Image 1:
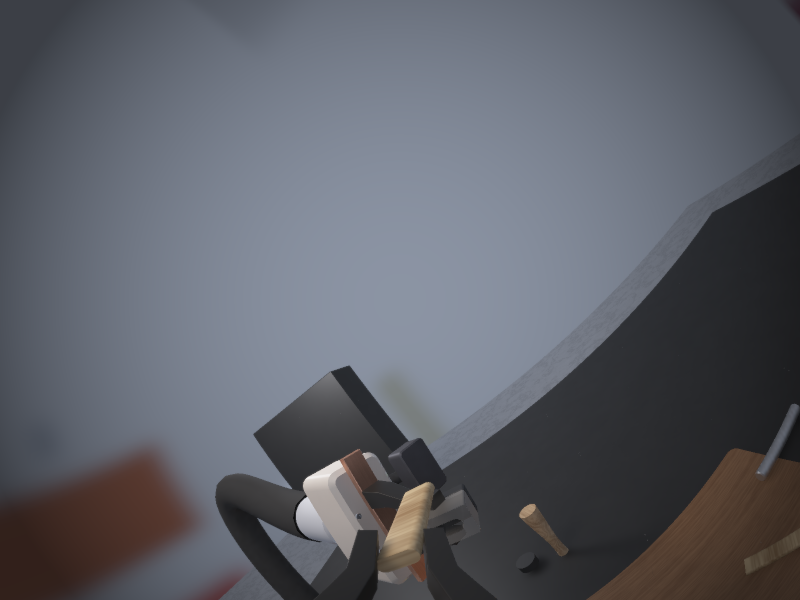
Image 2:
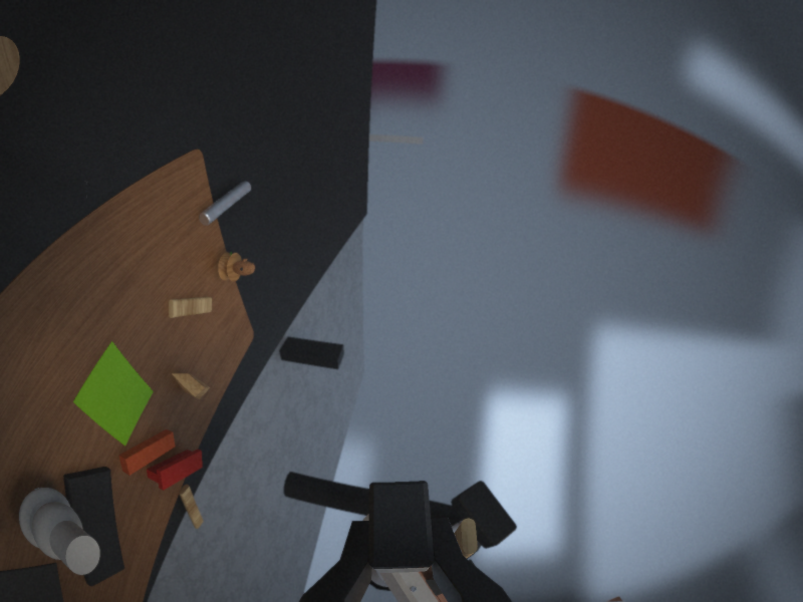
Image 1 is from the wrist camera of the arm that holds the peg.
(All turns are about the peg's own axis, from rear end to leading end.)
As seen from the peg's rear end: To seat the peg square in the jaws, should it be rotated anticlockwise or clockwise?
Clockwise
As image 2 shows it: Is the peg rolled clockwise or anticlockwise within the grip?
Clockwise
